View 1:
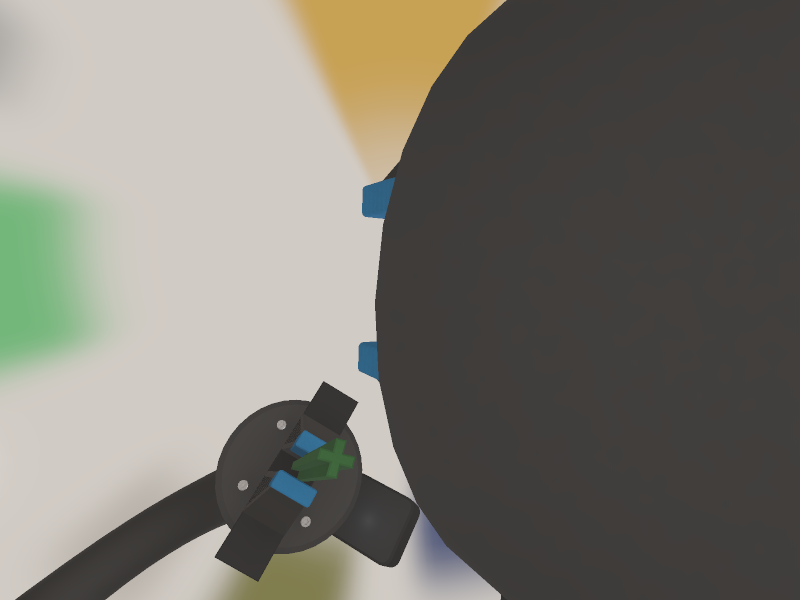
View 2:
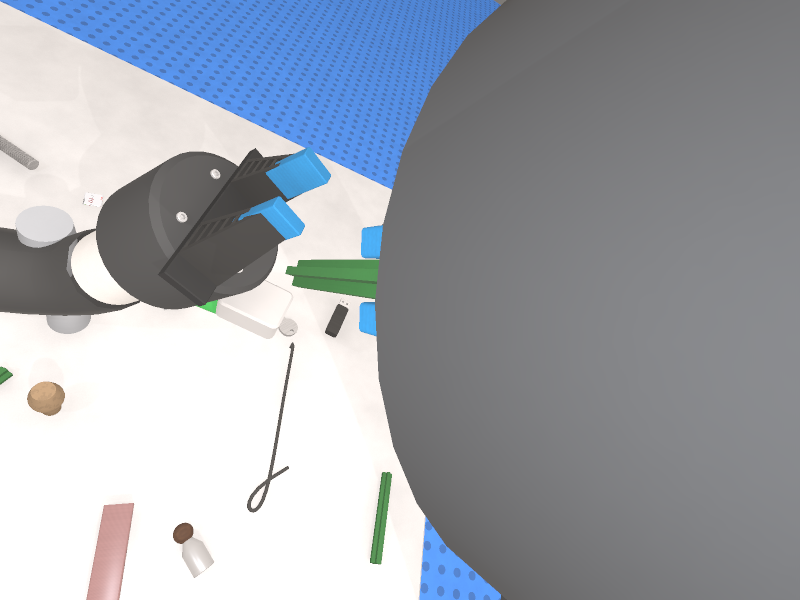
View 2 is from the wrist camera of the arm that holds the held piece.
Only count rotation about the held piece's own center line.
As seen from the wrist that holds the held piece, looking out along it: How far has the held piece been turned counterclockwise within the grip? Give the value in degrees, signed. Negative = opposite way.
-14.9
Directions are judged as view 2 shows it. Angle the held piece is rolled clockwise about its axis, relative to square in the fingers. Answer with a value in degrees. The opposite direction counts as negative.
14.9
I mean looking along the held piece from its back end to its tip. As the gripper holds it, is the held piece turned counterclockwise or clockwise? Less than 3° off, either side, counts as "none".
clockwise
